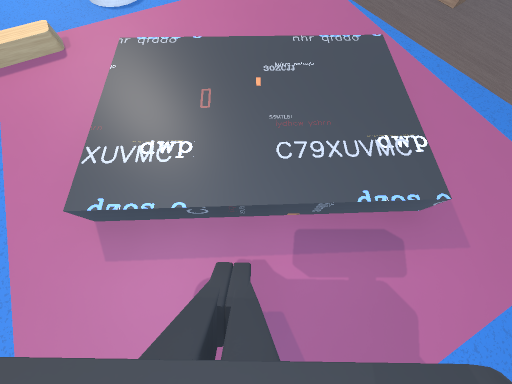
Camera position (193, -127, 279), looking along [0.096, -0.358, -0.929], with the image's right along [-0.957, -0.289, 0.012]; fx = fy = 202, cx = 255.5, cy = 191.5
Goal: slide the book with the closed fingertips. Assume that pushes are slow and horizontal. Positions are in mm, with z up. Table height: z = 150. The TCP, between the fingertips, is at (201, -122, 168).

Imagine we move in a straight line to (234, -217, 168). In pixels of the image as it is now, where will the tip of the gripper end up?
(234, 119)

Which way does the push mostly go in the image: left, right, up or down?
up

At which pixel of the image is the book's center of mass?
(256, 116)

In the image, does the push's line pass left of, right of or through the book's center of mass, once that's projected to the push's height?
Left of it

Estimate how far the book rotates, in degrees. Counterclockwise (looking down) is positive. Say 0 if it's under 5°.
-10
